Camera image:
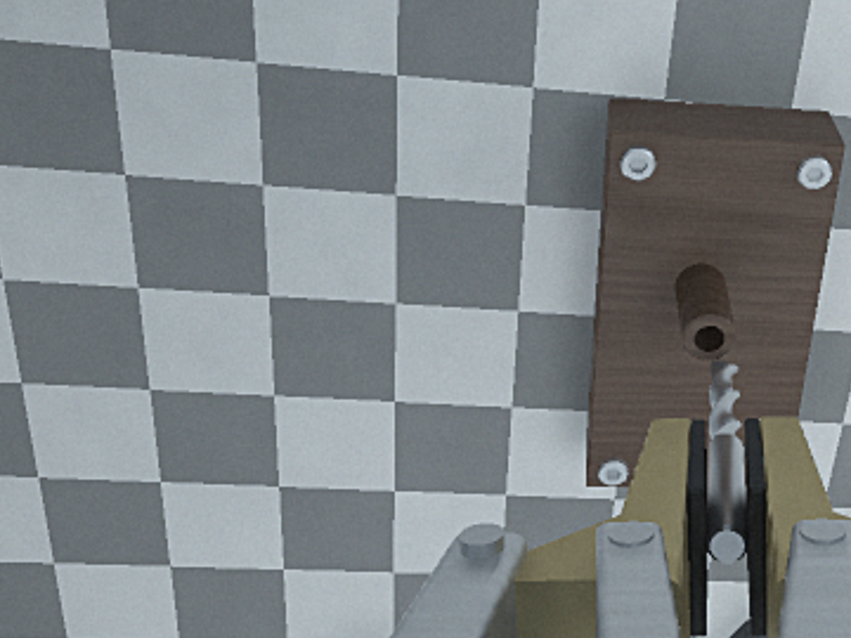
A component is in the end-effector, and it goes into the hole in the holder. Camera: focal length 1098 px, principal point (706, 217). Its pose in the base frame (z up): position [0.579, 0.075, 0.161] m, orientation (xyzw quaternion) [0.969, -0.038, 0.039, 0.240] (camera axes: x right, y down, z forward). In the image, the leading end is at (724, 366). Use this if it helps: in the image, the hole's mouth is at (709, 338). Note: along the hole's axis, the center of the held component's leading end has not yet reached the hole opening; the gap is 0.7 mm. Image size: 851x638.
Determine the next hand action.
Tilt the component's rear end 3° to the right and 17° away from the viewer, pivoting on its leading end. Move the component 1.8 mm to the left and 6.2 mm toward the viewer. Then slide it straight in.
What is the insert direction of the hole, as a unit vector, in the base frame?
[0.00, 0.00, -1.00]
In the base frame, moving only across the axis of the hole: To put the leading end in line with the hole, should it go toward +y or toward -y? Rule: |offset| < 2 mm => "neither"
+y
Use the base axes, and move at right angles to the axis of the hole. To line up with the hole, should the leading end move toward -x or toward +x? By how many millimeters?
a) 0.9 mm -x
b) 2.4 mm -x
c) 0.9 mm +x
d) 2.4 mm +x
b
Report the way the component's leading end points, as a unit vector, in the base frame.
[0.09, -0.28, -0.96]
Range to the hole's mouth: 20.3 cm
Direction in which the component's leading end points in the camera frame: [0.01, -0.20, 0.98]
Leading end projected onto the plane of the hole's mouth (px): (723, 364)
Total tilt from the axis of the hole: 17°
